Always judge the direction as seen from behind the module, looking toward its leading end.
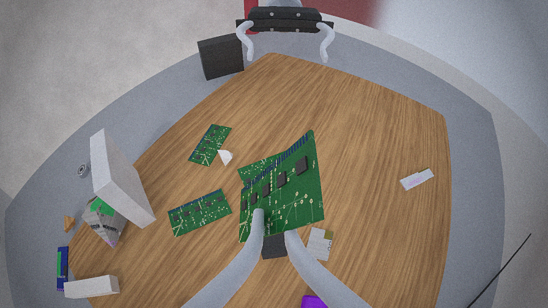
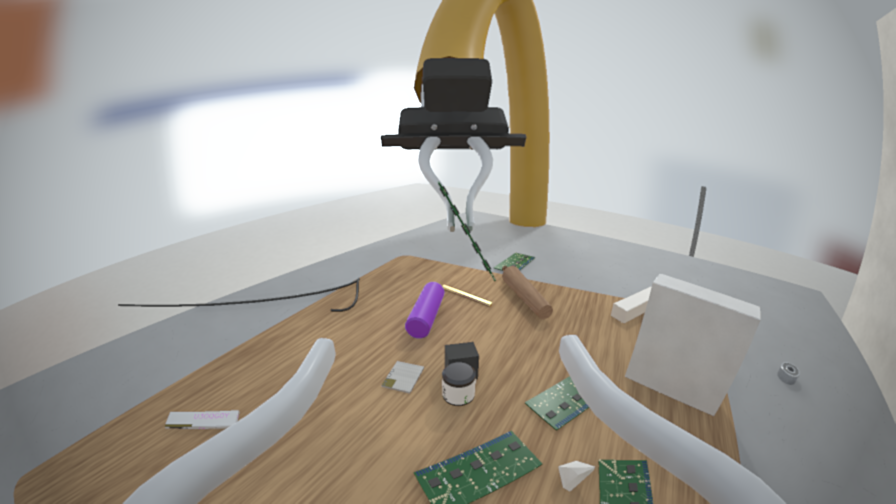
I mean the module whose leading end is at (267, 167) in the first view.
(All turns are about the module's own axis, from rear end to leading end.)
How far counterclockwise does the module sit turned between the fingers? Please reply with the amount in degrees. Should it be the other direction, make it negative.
-29

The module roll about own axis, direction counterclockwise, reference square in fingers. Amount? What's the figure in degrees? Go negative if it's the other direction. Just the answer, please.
-29
